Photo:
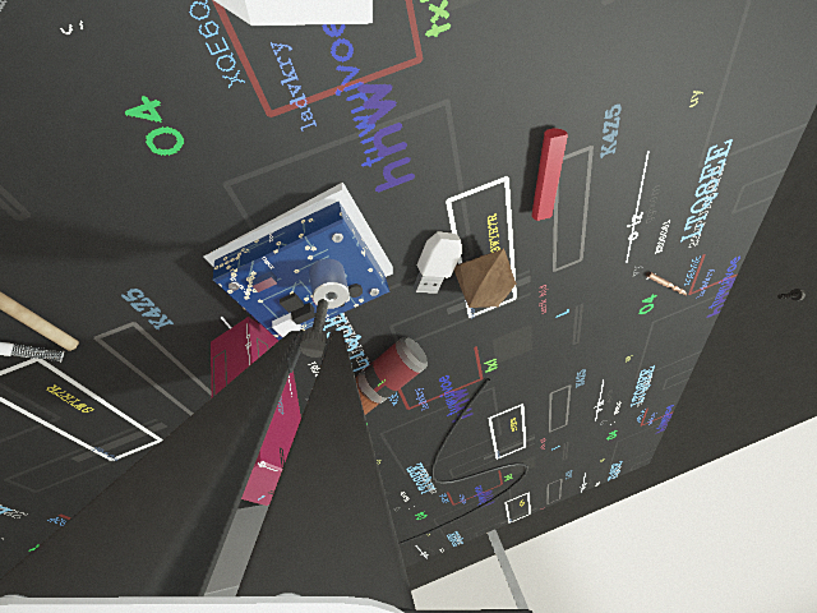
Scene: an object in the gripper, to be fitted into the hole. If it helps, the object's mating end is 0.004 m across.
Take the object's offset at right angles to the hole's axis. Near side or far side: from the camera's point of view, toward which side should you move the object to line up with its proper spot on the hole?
Far side
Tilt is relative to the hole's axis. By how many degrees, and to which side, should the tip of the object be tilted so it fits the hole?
14° to the left
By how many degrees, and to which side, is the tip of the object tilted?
14° to the right
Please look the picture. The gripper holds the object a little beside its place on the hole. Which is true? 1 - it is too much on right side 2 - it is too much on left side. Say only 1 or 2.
2
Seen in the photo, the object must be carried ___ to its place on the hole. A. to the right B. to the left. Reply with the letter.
A
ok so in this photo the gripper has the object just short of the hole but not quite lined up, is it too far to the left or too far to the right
too far to the left
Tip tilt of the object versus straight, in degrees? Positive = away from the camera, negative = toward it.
+4°
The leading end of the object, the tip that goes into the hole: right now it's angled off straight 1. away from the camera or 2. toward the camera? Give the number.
1
